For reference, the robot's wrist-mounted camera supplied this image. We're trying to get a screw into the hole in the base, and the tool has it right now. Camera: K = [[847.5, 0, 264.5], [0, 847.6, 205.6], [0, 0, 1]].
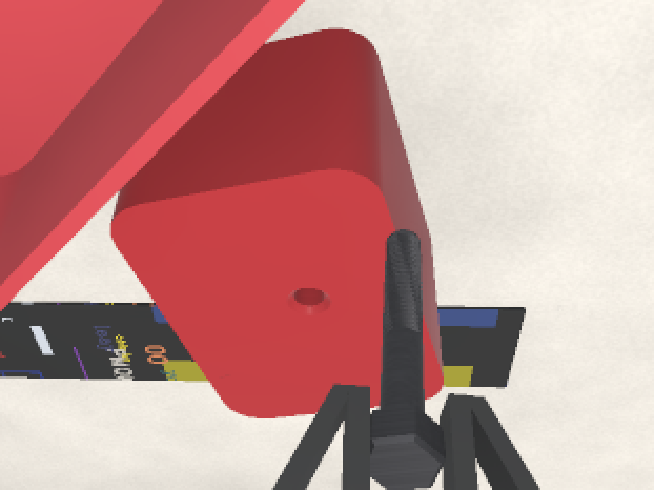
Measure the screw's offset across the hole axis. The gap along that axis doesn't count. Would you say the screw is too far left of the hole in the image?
No
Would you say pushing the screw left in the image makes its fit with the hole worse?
No
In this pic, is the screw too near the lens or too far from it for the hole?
Too near
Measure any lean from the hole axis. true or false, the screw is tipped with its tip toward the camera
false
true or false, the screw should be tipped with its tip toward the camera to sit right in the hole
true
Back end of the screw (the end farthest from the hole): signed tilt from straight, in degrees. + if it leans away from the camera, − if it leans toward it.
-15.4°
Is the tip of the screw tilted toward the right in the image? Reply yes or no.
yes
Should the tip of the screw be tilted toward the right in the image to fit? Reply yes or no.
no
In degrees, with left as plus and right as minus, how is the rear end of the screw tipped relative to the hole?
+3.4°
